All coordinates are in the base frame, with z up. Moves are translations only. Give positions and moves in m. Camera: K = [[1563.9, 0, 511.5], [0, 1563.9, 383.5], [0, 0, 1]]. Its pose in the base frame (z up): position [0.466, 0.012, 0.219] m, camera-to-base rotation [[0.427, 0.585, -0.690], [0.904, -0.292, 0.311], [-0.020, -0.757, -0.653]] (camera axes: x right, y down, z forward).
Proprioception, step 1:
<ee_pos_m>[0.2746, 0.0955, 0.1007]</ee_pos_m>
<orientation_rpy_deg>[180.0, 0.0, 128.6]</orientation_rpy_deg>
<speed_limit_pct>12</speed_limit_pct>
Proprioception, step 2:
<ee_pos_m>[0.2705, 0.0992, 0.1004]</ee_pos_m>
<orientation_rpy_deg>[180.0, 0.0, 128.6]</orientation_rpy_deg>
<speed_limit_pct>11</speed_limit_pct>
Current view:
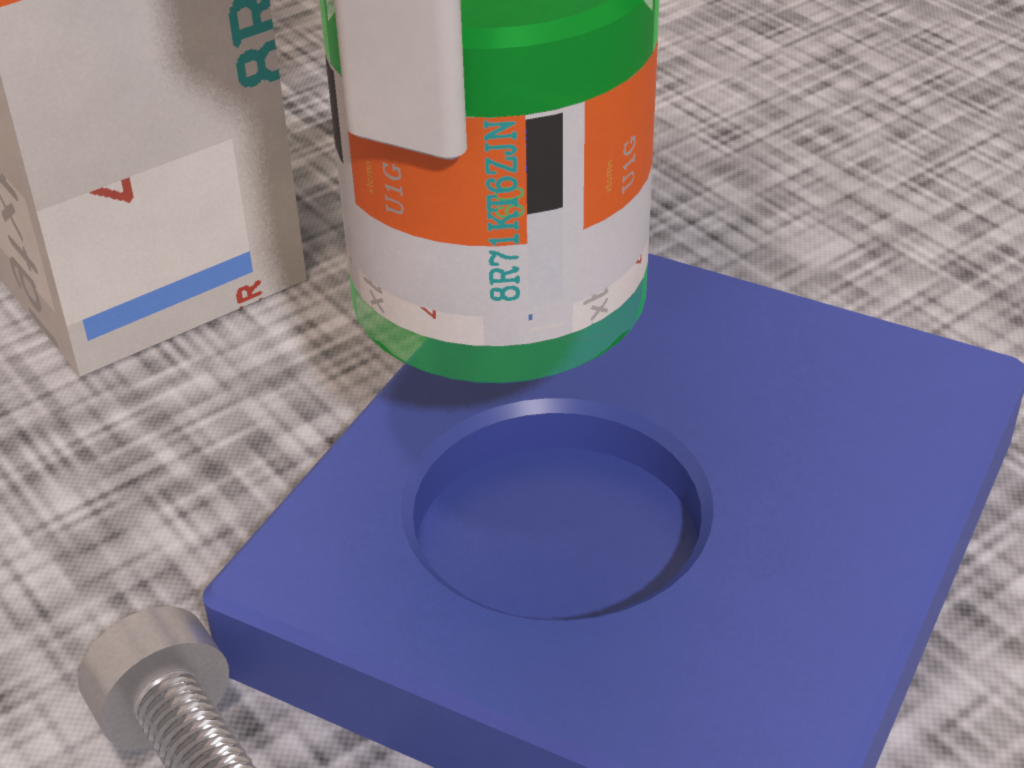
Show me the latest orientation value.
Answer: [180.0, 0.0, 128.6]
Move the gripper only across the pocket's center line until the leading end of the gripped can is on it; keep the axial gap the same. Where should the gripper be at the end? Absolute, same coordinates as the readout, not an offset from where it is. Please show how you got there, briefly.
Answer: Now at [0.2705, 0.0992, 0.1004]
Move by [0.0189, 0.0017, 0.0000]
x: 0.2705 + 0.0189 = 0.2894
y: 0.0992 + 0.0017 = 0.1009
z: 0.1004 + 0.0000 = 0.1004
So: [0.2894, 0.1009, 0.1004]
